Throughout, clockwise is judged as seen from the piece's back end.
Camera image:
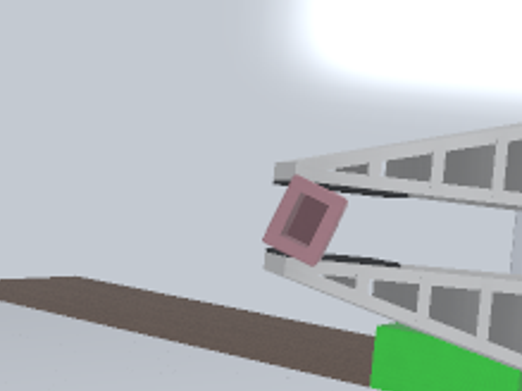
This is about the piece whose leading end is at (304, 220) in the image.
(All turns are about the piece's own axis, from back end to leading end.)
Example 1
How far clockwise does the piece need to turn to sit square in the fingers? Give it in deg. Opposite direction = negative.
20
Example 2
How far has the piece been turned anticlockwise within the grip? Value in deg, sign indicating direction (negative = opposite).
20
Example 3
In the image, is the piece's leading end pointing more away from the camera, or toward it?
toward
